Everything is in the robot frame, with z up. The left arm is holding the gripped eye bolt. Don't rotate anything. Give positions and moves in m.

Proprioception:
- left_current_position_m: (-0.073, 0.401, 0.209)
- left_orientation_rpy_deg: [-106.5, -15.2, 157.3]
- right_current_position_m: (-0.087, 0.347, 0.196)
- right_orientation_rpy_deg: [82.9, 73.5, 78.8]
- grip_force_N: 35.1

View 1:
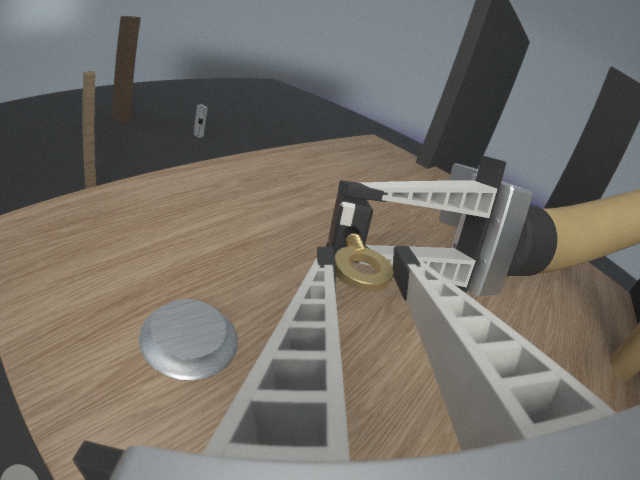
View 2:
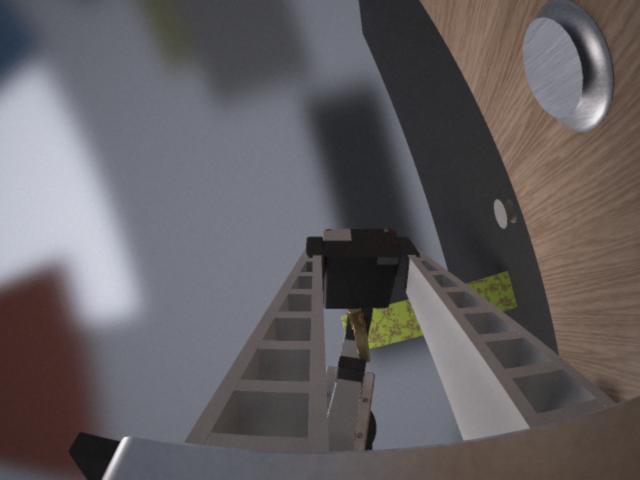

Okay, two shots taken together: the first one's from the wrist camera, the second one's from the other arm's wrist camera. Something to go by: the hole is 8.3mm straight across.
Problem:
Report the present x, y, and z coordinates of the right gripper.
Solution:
(-0.087, 0.347, 0.196)

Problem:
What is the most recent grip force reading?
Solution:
35.1 N
